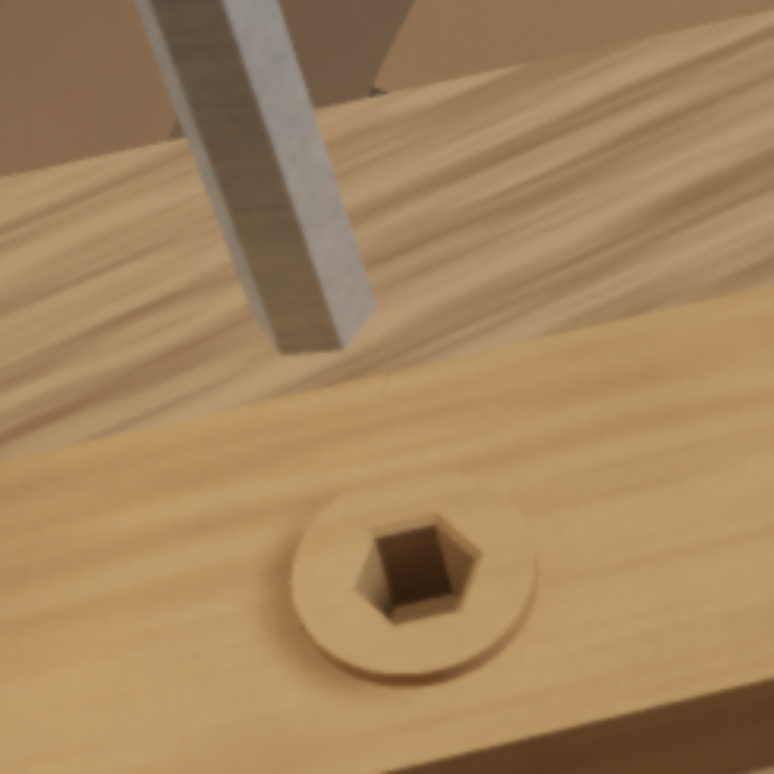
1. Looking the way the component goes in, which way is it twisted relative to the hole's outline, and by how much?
Clockwise, 12°

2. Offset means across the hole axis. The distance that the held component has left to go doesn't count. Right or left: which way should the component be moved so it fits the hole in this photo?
right

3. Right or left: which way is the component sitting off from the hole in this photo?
left

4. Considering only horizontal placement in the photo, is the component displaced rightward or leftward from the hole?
It's displaced leftward.

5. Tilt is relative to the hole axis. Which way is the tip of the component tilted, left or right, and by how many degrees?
Right, 2 degrees

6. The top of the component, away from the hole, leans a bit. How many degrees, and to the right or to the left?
2° to the left

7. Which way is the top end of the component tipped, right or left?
It's tipped left.

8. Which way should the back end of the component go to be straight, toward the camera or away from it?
Toward the camera, by 4°.

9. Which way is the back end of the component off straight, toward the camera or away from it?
Away from the camera, by 4°.

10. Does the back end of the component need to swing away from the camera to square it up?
No

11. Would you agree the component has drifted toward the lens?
No
